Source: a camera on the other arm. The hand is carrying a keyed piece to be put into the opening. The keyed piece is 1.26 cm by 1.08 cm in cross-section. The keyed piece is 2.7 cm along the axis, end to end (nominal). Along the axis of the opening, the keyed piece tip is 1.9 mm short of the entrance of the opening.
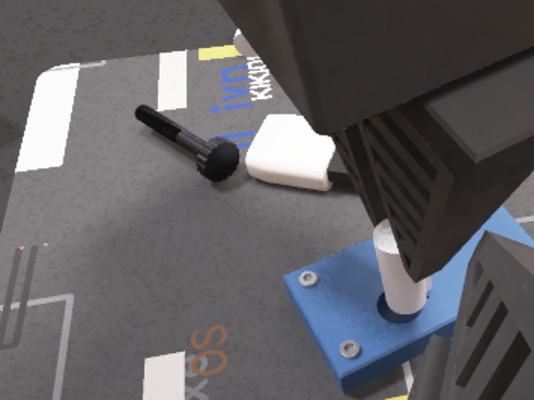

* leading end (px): (406, 297)
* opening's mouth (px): (399, 304)
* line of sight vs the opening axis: 34 degrees
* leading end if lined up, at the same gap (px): (399, 300)
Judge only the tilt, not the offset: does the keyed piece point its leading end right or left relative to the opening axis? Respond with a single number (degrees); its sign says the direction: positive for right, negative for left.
4
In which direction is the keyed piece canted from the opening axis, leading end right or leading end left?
right
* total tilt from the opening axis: 4 degrees
